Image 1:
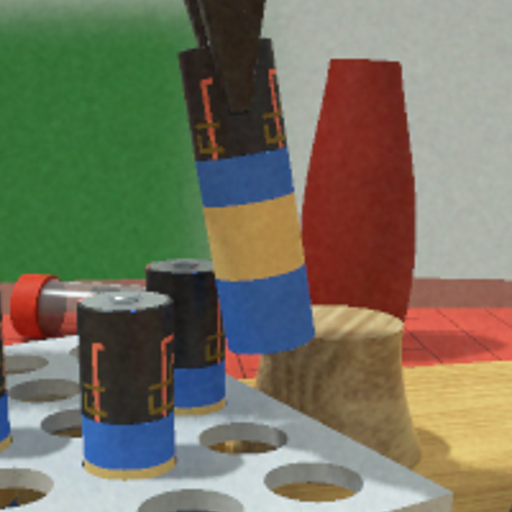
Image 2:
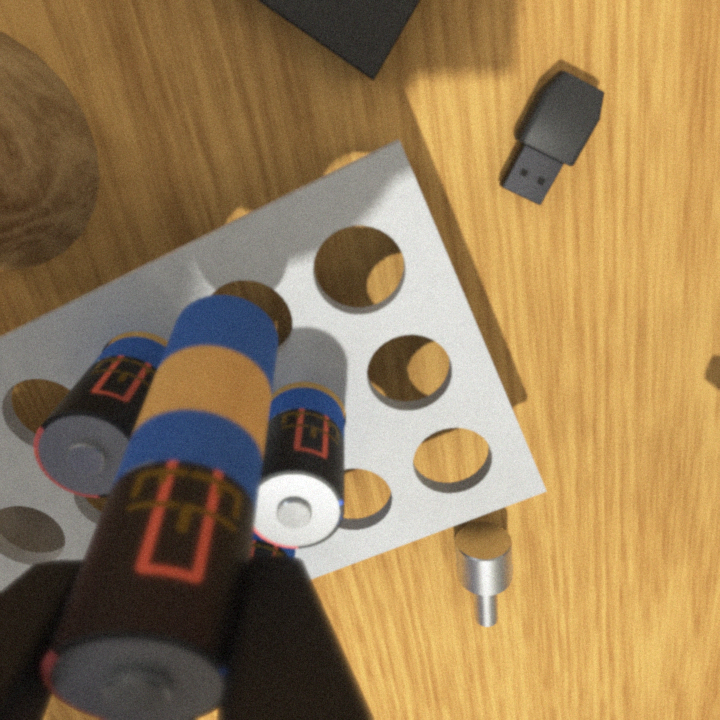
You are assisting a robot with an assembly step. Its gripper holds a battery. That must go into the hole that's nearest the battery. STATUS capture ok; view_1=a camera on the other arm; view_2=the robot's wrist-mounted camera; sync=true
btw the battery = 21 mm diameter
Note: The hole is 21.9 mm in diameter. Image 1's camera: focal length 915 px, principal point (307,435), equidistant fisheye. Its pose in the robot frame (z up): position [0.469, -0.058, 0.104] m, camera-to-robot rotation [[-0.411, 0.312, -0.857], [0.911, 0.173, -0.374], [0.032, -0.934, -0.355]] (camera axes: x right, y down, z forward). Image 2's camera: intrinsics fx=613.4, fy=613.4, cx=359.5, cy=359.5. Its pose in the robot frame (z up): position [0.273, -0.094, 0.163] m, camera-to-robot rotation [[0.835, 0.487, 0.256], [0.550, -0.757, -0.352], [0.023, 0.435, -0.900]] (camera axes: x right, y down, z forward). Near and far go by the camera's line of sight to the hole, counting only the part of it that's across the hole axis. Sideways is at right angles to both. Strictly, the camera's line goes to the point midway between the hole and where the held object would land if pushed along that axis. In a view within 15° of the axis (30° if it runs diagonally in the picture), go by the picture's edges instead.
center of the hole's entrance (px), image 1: (243,437)
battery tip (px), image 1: (271,341)
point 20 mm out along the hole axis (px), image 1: (243,358)
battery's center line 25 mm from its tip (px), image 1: (254,238)
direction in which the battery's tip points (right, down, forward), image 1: [0.14, 0.91, 0.39]
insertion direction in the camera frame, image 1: [-0.03, 0.93, 0.36]
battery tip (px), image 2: (226,338)
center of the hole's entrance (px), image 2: (247,322)
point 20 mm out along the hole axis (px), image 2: (234,358)
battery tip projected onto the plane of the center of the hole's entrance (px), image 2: (244,297)
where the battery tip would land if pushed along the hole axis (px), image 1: (269,436)
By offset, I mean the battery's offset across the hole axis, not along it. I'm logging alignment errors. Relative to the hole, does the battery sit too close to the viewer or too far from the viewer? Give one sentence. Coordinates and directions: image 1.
It sits too far from the viewer.
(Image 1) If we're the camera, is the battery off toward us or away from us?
away from us
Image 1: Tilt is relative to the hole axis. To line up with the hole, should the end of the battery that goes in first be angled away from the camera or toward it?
toward
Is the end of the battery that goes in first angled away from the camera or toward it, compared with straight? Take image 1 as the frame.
away
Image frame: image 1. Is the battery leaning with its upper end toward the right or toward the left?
Its upper end is leaning toward the left.
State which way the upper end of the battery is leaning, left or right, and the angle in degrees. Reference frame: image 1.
Left, 10 degrees
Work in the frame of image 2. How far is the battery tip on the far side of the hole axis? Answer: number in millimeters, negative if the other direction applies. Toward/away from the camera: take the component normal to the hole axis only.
-6
